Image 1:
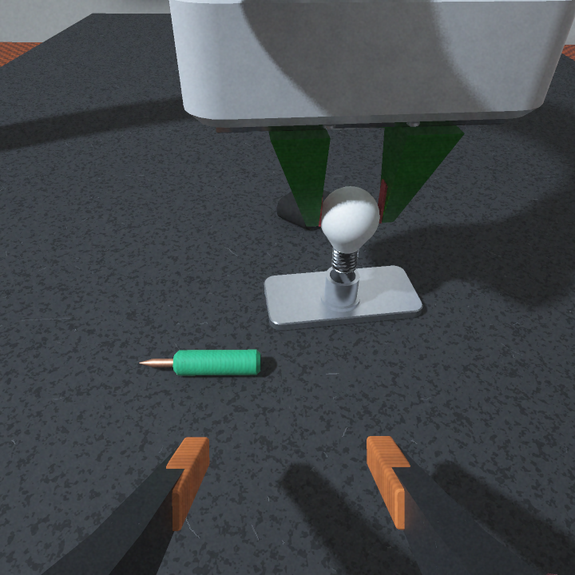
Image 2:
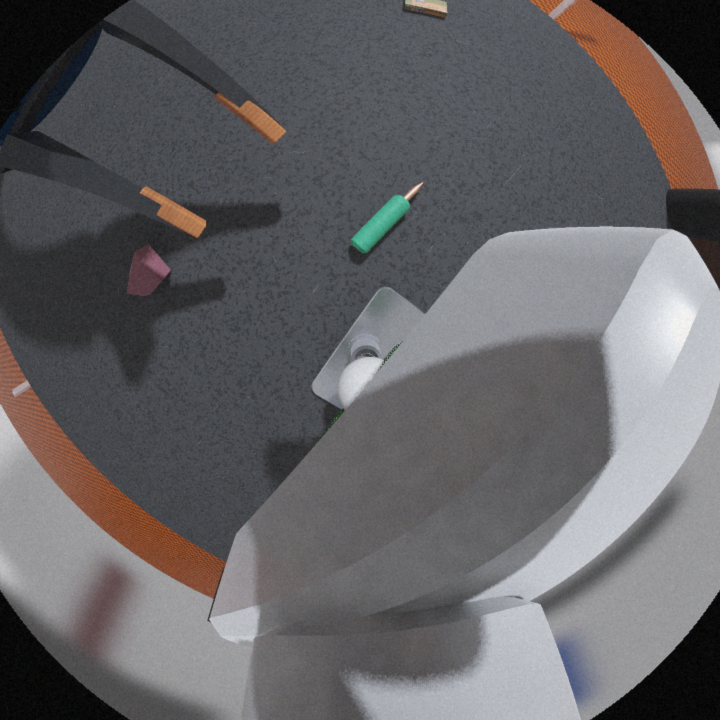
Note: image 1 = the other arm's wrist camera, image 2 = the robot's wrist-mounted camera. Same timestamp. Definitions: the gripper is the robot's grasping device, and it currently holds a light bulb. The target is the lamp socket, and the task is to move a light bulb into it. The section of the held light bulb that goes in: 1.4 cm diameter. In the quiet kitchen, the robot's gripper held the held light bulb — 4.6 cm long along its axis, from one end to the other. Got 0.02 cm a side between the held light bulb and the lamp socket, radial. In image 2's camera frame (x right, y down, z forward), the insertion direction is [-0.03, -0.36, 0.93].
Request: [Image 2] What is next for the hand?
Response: It's lined up and straight, so guide it straight in.
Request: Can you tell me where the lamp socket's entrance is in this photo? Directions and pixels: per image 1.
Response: (342, 275)
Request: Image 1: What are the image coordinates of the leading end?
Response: (343, 266)
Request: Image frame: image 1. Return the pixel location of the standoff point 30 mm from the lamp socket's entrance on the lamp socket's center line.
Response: (347, 229)
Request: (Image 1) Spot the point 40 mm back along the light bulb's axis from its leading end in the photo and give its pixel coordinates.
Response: (350, 202)
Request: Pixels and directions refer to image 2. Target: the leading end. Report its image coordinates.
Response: (366, 364)
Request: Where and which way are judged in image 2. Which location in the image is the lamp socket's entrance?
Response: (366, 360)
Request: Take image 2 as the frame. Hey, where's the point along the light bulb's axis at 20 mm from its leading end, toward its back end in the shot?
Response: (368, 378)
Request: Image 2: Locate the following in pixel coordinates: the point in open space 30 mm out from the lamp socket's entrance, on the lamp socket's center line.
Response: (369, 382)
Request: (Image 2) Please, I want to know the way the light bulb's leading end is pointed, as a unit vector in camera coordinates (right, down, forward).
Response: [-0.02, -0.35, 0.94]
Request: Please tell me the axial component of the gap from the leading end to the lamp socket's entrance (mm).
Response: 6.1 mm
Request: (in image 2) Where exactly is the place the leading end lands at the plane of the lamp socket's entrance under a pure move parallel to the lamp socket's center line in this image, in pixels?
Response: (366, 360)
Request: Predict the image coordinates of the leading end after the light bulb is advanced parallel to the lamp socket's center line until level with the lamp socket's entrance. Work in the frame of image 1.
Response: (342, 275)
